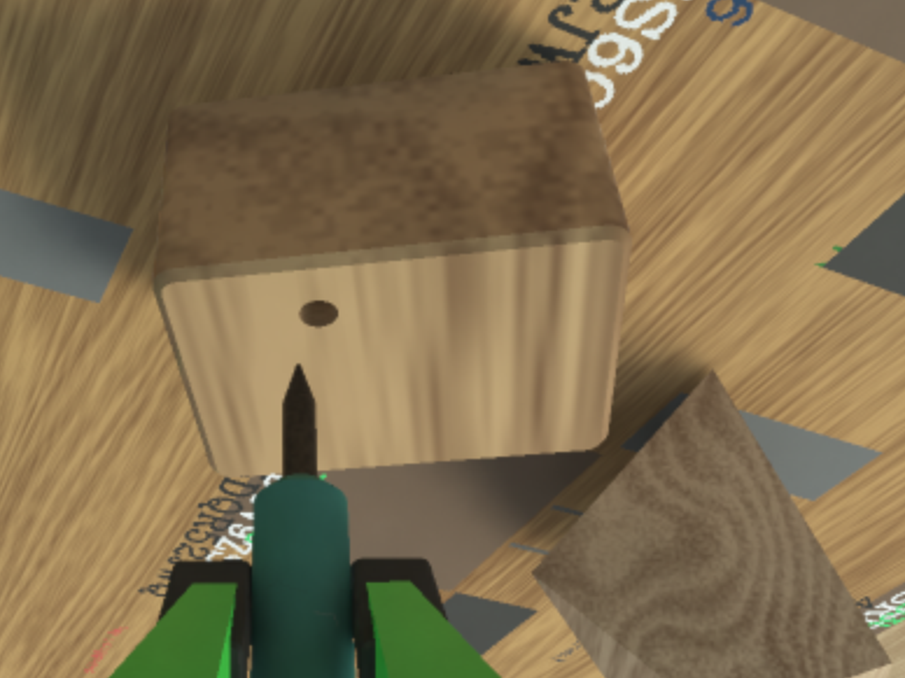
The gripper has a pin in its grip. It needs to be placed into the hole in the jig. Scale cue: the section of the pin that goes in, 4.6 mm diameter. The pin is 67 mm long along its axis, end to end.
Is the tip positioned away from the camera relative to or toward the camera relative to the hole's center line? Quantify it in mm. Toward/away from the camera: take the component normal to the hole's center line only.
3.2 mm toward
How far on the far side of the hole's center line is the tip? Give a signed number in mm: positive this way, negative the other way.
-3.2
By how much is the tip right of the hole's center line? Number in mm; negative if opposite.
-3.0
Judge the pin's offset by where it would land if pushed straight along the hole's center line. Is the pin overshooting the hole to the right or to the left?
left
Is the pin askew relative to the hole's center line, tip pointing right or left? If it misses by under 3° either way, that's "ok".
ok
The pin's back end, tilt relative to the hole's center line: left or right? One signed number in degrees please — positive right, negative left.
0.0
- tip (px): (298, 365)
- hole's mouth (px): (318, 313)
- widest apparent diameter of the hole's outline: 39 px
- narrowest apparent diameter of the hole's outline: 26 px
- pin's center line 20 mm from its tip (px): (300, 486)
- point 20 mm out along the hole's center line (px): (321, 423)
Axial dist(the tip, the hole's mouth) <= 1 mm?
no
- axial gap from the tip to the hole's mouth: 12.3 mm
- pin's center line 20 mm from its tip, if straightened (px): (300, 486)
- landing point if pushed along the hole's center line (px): (297, 299)
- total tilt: 0.0°
